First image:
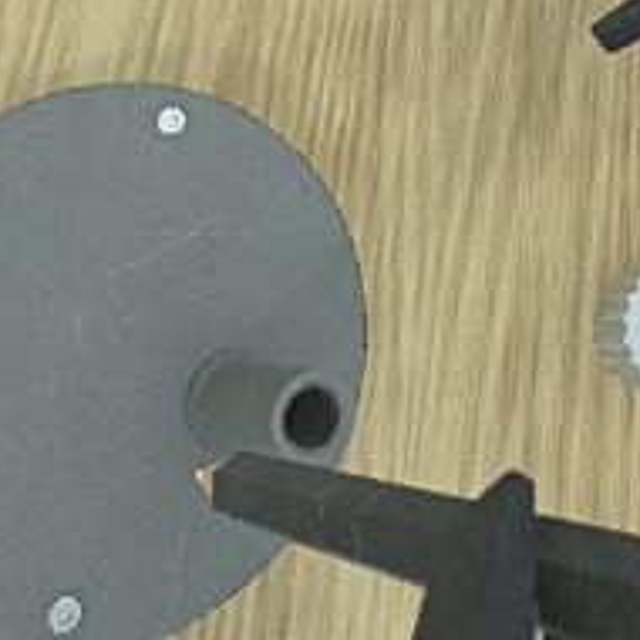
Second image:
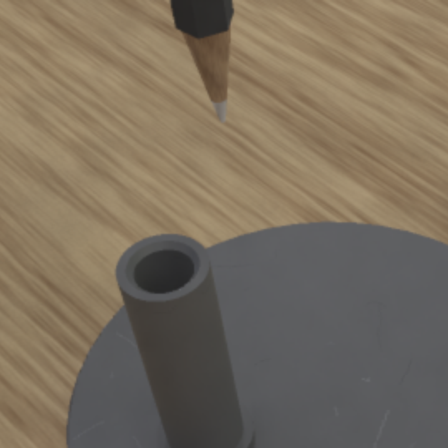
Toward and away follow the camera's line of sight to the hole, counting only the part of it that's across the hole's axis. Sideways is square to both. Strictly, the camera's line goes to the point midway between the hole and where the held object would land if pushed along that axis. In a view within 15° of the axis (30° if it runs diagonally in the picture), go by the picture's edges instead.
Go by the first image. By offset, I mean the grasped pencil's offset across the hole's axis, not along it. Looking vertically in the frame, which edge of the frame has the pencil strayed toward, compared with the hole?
The bottom edge
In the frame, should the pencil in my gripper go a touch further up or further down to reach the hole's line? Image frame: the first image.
up
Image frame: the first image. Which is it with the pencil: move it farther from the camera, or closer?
Move it farther from the camera, 19.4 mm.
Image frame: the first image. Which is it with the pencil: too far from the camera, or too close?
Too close to the camera, 19.4 mm.
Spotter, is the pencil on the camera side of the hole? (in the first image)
Yes
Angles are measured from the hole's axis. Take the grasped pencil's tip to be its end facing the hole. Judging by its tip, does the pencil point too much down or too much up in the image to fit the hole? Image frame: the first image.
down
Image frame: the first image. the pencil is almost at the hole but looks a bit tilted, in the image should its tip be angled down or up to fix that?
its tip should be angled up.
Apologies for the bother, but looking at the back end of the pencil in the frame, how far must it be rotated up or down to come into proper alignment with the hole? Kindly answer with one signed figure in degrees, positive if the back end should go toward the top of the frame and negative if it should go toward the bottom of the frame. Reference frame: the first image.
-2°
